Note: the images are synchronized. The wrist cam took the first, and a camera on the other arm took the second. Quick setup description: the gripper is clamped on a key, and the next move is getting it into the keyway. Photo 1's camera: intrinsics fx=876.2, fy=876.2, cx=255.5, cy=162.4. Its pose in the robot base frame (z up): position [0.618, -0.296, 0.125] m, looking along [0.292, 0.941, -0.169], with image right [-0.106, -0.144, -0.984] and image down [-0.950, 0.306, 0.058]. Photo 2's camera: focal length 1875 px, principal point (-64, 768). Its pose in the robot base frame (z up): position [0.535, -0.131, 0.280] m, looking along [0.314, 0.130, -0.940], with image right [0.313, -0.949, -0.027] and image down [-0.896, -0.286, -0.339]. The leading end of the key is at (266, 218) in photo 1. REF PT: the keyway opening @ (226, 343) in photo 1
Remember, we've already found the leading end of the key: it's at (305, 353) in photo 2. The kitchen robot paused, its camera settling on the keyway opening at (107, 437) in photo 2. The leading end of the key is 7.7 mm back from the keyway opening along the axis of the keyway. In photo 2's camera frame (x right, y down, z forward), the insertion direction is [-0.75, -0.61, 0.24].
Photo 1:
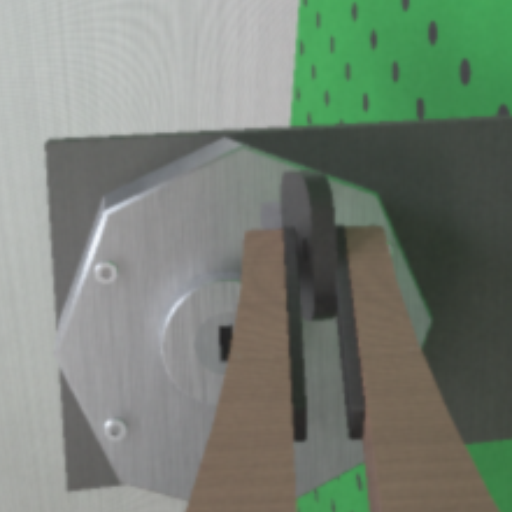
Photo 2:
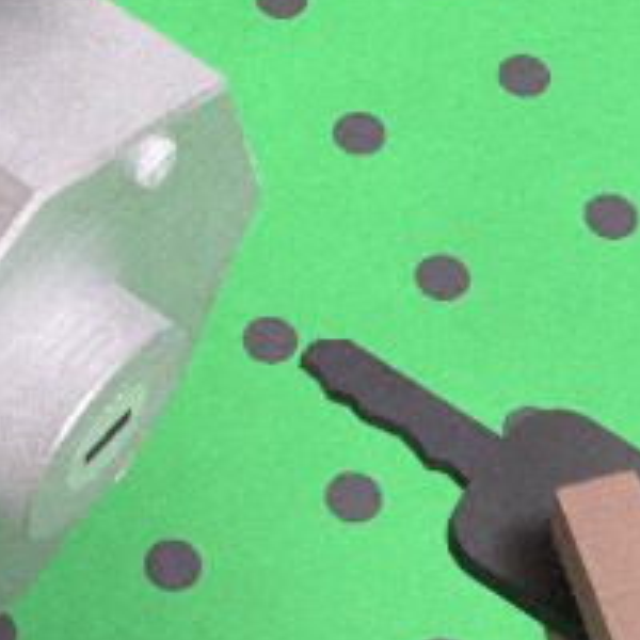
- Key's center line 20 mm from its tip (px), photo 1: (287, 231)
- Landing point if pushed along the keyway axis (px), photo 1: (259, 213)
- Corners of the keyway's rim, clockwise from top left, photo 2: (131, 406), (129, 420), (83, 468), (85, 454)
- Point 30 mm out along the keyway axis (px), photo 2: (332, 602)
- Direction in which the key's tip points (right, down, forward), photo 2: [-0.78, -0.58, 0.23]

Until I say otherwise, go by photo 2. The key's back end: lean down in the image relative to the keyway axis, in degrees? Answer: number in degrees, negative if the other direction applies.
-2.2

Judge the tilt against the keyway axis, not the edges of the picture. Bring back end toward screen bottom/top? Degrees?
Toward screen bottom, 2.2°
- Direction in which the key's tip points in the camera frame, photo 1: [-0.17, -0.05, 0.98]
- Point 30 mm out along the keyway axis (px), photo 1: (250, 393)
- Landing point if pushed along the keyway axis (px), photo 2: (251, 315)

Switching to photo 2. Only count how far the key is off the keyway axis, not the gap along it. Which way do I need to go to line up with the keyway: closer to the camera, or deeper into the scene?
Closer to the camera.

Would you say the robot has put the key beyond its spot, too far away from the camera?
Yes

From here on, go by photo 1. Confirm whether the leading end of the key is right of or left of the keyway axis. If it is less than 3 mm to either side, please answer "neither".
Right

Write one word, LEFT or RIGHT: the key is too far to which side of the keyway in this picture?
RIGHT
